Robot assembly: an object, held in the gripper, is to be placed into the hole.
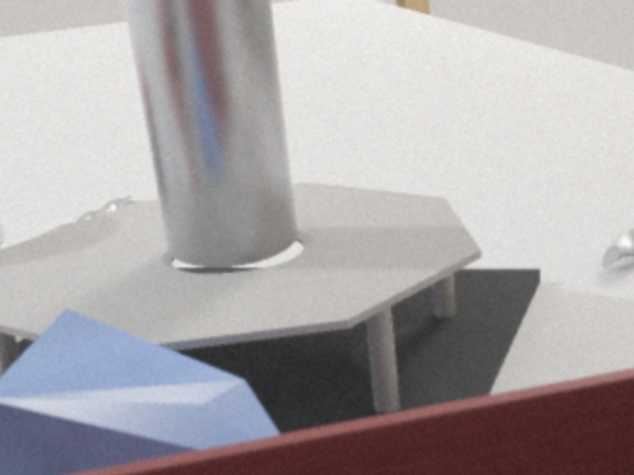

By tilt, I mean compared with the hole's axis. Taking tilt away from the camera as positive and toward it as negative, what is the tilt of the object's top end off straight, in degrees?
-7°
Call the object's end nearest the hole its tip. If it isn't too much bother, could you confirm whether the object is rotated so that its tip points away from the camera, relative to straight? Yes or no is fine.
Yes
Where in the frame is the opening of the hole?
(237, 249)
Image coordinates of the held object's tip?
(232, 239)
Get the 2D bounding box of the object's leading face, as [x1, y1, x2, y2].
[167, 214, 297, 267]
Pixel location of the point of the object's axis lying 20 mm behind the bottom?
(219, 150)
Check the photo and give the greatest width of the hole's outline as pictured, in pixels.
133
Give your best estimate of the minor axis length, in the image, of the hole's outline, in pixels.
38
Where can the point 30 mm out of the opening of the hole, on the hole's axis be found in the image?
(216, 109)
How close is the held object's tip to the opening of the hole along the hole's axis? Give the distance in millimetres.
2 mm
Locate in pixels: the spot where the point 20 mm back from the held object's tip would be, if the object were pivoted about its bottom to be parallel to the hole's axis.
(219, 147)
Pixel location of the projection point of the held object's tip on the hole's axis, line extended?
(236, 240)
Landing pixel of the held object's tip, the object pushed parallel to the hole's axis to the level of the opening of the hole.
(234, 247)
